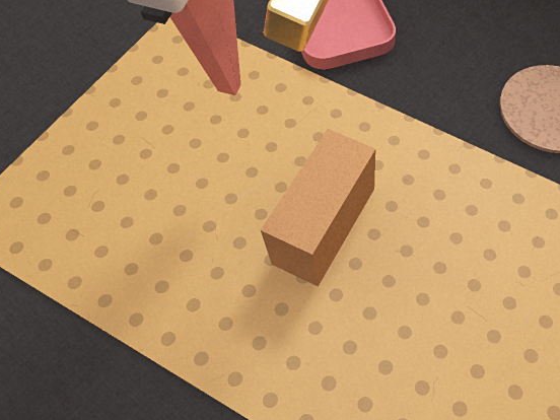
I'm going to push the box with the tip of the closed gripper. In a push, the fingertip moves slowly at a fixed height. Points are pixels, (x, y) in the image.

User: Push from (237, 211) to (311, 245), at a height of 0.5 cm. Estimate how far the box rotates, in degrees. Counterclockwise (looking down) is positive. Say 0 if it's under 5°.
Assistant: 26
